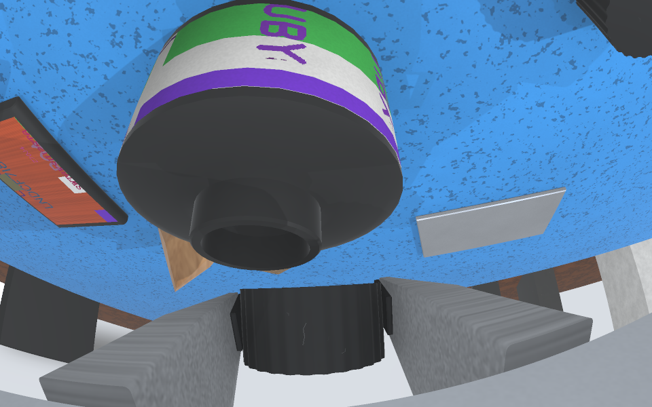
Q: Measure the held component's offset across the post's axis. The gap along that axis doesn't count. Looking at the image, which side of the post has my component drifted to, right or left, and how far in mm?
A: Right, 16.1 mm
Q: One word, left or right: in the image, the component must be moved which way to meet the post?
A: left
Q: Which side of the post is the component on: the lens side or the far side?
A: the far side
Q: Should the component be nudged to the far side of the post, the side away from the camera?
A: No
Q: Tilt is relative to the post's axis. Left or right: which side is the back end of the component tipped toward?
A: Right
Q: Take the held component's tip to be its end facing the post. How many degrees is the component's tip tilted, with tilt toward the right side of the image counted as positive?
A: -3°
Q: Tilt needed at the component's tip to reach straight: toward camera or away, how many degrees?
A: Away, 17°
